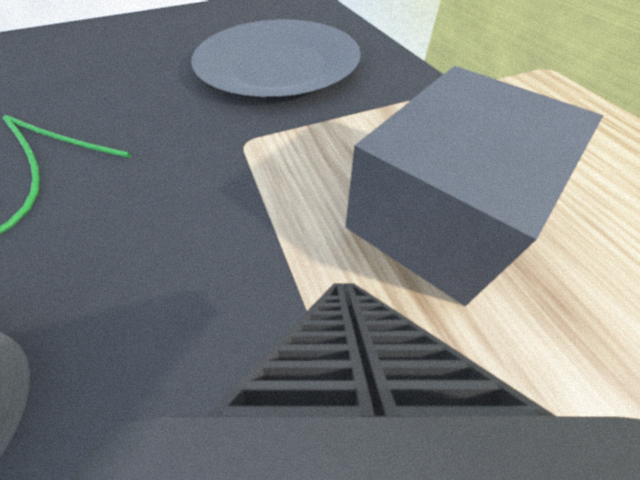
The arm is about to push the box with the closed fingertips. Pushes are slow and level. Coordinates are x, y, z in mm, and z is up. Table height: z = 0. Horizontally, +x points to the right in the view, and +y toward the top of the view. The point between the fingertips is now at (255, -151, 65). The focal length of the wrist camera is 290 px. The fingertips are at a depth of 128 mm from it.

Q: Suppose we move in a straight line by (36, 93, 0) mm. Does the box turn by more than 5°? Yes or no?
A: Yes

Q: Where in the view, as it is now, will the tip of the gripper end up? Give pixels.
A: (394, 159)
